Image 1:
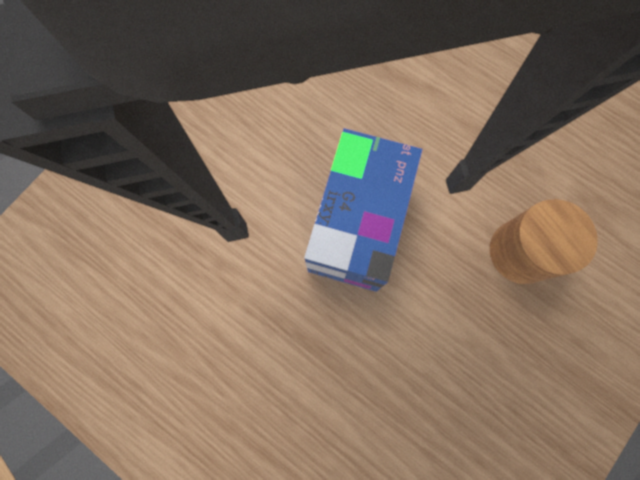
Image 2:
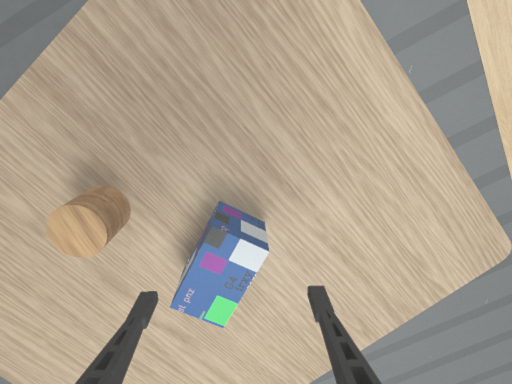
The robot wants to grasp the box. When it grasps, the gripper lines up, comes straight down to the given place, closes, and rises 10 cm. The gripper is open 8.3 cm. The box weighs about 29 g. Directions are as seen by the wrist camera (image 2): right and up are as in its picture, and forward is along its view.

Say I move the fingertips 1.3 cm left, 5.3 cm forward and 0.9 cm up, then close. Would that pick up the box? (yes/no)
yes

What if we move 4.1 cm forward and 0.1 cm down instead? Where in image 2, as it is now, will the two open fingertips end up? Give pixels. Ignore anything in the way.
(178, 275) and (296, 271)

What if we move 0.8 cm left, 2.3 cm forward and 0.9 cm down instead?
(158, 297) and (288, 292)
